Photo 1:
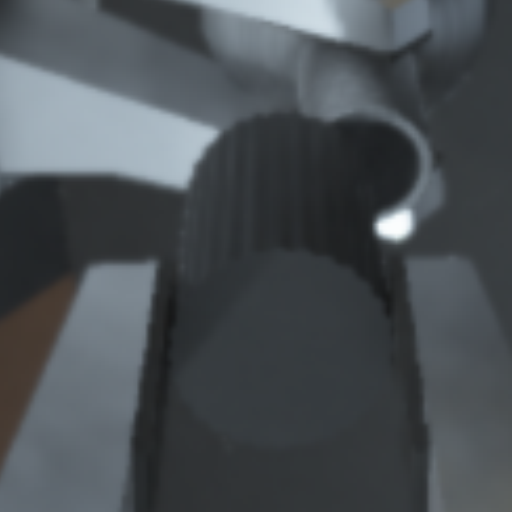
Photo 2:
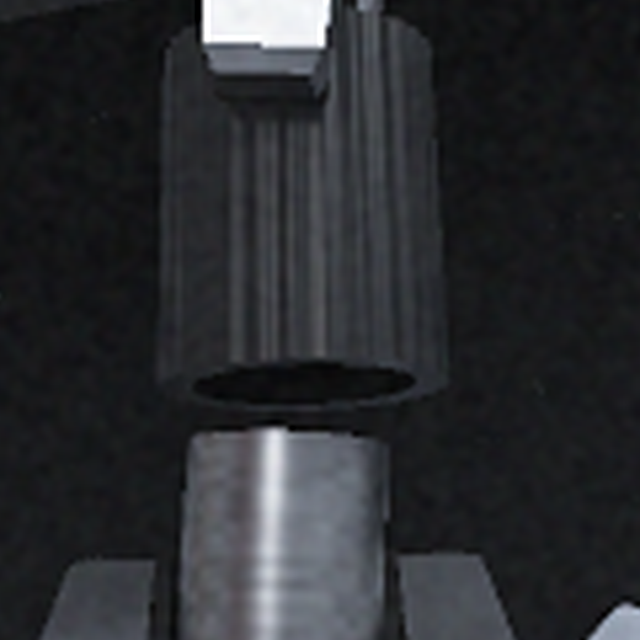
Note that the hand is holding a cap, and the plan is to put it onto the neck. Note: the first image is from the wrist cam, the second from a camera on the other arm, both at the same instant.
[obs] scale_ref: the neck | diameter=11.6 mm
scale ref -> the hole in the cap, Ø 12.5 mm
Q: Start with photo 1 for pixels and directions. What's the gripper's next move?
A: Tilt the cap's rear end 3 degrees farther from the camera, pivoting on its leading end. Move the cap 8 mm right and 1 mm closer to the camera. Then push it straight on.
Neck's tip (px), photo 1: [367, 167]
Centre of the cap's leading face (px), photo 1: [280, 197]
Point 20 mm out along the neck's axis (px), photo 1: [386, 329]
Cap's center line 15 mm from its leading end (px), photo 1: [281, 310]
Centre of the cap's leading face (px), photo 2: [303, 385]
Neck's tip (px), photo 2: [287, 441]
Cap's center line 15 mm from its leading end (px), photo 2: [299, 124]
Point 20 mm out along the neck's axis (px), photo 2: [299, 114]
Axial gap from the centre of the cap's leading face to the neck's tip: 2 mm
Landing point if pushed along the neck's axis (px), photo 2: [302, 421]
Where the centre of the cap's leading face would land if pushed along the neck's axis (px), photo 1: [280, 184]
